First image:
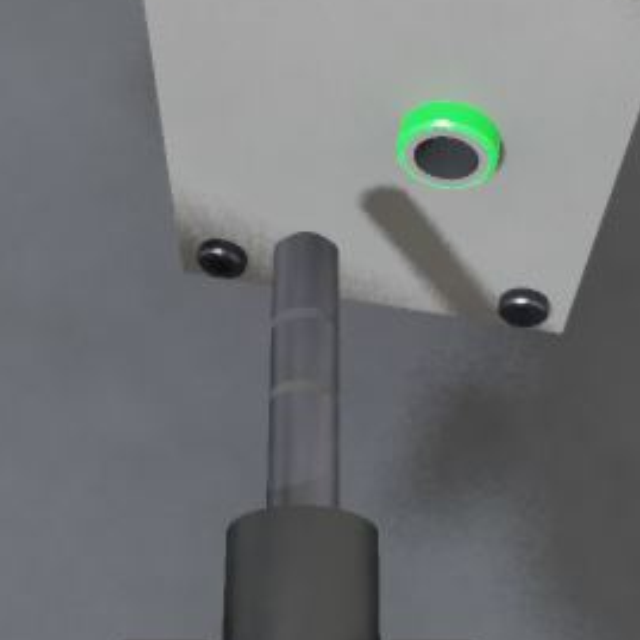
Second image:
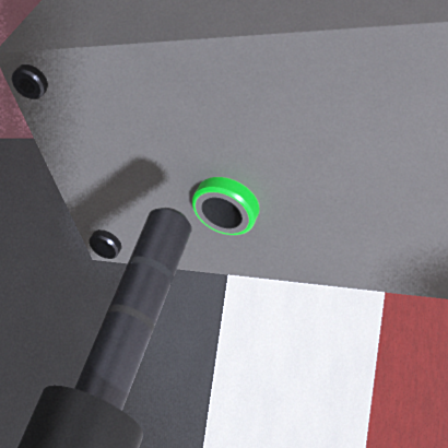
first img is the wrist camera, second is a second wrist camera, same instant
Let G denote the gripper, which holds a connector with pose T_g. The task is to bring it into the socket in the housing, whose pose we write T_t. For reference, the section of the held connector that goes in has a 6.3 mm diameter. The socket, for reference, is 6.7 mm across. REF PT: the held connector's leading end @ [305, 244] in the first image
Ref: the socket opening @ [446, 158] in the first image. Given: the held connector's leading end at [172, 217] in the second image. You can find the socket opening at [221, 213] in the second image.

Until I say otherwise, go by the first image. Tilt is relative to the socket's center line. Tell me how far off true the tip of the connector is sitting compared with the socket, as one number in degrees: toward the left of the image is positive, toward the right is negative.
10°
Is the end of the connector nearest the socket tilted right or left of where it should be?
left
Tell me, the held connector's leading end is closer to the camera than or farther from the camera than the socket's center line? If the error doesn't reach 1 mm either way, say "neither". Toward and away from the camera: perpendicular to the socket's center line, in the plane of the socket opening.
neither
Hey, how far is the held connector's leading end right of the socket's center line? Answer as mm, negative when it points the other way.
-11.9
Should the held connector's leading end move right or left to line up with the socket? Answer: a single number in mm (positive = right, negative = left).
11.9
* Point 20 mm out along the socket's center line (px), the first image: [417, 325]
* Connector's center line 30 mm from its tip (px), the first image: [302, 535]
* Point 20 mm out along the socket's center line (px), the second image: [173, 307]
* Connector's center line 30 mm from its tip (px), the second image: [92, 413]
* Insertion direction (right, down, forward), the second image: [0.48, -0.62, 0.63]
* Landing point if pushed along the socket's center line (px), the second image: [206, 155]
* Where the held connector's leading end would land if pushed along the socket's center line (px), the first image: [330, 134]
